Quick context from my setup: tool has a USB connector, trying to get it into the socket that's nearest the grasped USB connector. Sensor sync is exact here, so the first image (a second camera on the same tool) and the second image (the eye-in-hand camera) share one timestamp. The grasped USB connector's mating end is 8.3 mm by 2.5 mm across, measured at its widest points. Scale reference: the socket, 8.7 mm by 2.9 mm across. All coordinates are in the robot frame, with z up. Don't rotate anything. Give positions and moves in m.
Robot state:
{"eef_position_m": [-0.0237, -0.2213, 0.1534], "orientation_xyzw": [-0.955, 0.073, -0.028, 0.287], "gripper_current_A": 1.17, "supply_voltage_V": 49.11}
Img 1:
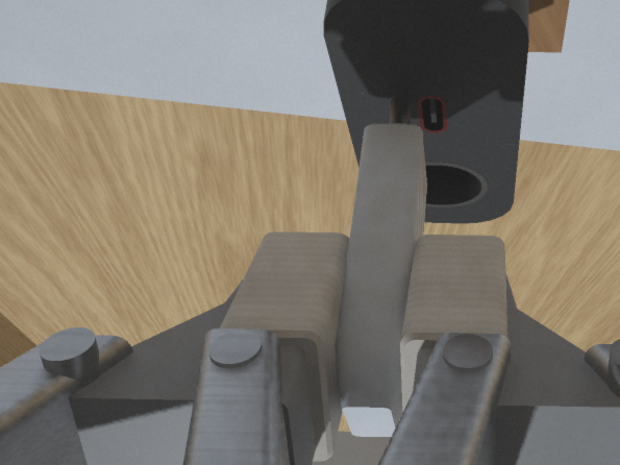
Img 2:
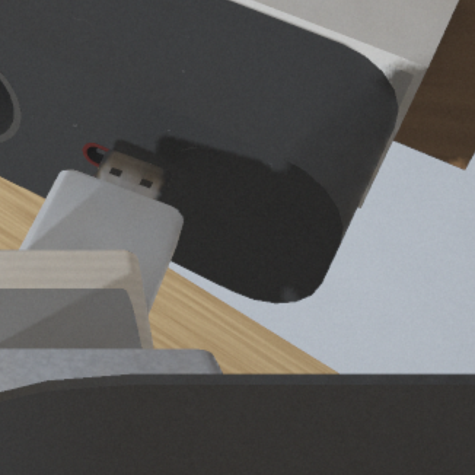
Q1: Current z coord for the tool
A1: 0.1534 m
